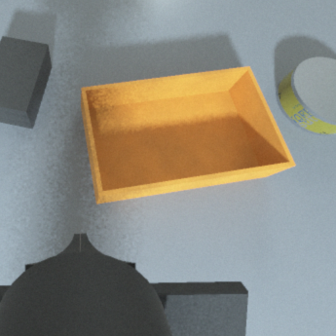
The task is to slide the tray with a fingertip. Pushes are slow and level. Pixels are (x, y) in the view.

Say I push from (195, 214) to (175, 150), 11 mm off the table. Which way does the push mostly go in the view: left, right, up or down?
up

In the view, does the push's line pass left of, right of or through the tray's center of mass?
Through it

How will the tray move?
It slides along with almost no turn.
